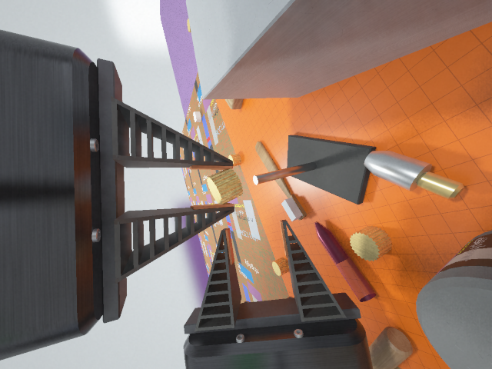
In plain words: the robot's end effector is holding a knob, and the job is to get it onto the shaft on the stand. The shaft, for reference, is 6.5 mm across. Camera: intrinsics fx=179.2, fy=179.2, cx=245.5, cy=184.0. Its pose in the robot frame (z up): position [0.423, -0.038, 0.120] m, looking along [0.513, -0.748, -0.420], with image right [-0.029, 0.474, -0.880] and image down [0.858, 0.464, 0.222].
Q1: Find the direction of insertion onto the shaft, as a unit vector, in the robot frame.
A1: [0.00, 0.00, -1.00]

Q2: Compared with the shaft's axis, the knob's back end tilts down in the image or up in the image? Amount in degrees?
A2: down, 12°

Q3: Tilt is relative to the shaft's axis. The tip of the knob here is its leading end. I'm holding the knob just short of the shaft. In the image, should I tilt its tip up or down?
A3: Down

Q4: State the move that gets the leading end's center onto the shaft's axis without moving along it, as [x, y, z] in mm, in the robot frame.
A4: [4.9, -3.4, 0.0]

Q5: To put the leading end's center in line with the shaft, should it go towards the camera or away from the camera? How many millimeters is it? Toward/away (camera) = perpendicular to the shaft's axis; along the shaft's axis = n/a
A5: away, 5.5 mm

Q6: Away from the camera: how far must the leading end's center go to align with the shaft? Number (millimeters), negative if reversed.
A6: 5.5

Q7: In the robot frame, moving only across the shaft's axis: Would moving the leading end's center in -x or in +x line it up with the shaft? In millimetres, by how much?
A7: +x, 4.9 mm

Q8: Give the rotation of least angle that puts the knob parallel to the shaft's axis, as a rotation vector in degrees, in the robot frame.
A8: [6, -10, 0]

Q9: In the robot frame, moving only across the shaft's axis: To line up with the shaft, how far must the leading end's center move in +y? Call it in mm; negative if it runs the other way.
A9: -3.4

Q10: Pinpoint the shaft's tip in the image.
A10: (255, 180)

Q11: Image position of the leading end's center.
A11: (234, 181)

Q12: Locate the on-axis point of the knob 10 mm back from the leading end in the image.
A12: (220, 188)

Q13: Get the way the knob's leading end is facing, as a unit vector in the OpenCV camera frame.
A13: [0.82, -0.42, 0.40]

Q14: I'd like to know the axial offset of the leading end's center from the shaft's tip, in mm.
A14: 17.4 mm

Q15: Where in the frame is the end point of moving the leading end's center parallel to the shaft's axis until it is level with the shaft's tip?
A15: (258, 176)
